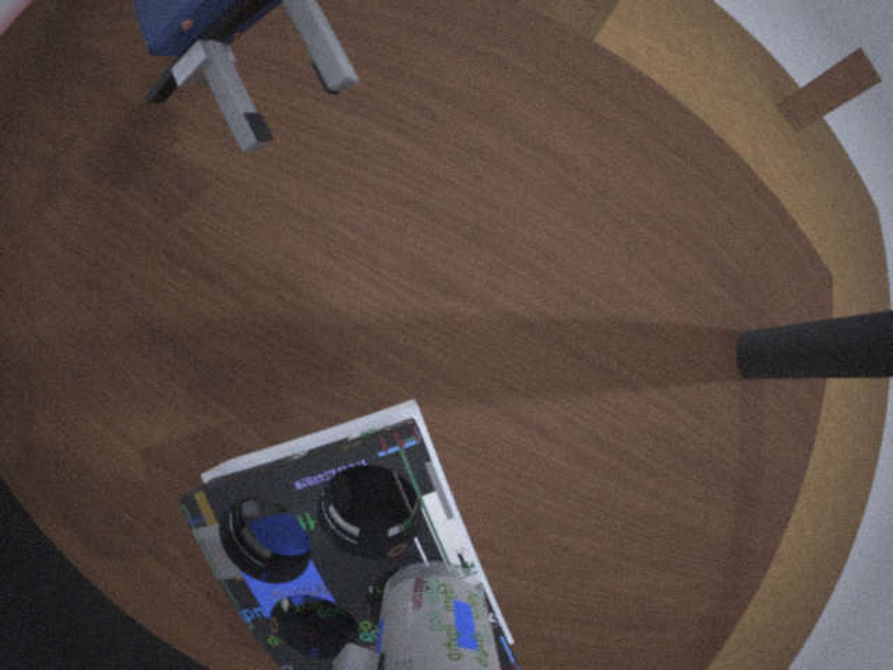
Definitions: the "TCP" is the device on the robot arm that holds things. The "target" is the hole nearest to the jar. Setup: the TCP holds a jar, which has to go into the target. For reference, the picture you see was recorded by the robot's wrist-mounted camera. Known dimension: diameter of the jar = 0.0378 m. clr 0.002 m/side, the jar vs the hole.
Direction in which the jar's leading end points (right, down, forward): [-0.05, -0.03, 1.00]
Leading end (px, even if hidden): (433, 594)
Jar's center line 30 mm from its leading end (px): (435, 651)

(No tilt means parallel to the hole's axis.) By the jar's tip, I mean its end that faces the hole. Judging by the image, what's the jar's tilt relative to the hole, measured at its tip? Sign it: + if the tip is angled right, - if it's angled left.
7°

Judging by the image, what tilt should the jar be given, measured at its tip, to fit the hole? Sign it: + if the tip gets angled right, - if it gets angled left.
-7°

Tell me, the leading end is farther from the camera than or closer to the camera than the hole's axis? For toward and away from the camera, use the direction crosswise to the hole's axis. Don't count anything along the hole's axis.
Closer
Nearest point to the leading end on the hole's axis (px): (416, 623)
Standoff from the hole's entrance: 13.3 mm

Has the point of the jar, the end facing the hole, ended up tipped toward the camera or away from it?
Toward the camera
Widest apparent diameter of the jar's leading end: 88 px
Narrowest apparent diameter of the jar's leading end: 59 px
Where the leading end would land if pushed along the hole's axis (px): (430, 576)
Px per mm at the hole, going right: 2.3
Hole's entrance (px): (414, 605)
